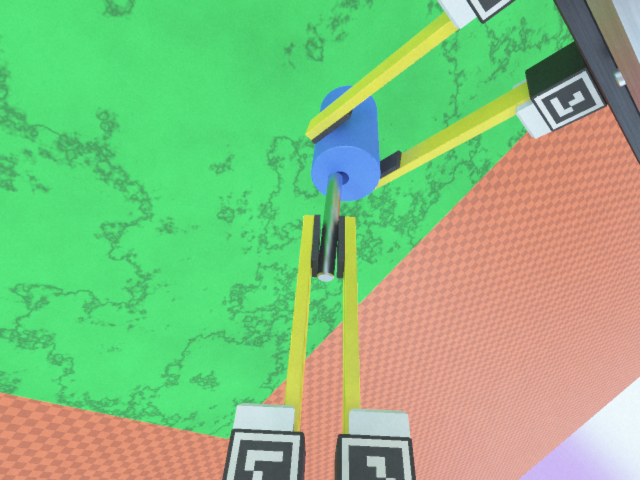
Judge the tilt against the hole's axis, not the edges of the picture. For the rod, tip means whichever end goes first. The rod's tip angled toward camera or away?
toward
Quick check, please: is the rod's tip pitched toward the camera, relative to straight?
Yes
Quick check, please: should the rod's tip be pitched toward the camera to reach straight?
No
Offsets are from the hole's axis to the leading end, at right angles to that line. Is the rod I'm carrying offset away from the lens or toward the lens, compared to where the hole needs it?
It's offset toward the lens.
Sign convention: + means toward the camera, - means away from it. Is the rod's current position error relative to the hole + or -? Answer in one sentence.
The error is +.
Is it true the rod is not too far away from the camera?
Yes
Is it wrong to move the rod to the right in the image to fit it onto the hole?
No
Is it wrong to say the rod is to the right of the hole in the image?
Yes
